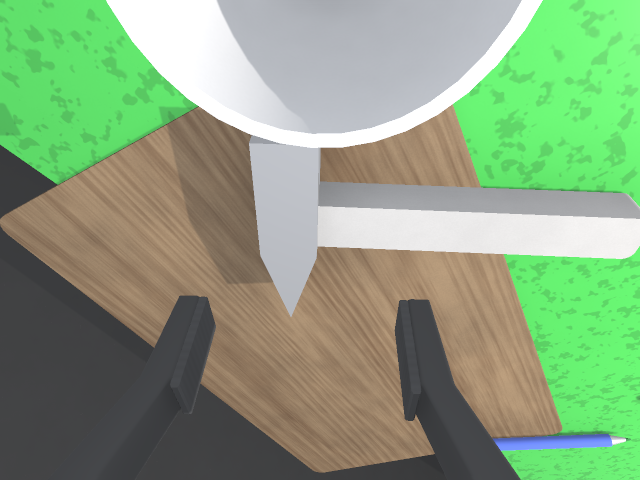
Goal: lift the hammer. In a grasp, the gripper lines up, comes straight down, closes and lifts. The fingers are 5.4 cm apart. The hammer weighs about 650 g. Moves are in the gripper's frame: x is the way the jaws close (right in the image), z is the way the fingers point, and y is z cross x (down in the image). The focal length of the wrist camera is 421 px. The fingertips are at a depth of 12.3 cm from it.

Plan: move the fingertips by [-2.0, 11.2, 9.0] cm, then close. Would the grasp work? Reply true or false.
false

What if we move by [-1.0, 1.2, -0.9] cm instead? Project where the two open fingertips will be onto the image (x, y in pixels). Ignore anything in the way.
[179, 360] and [360, 365]

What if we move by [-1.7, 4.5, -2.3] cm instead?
[168, 454] and [335, 459]
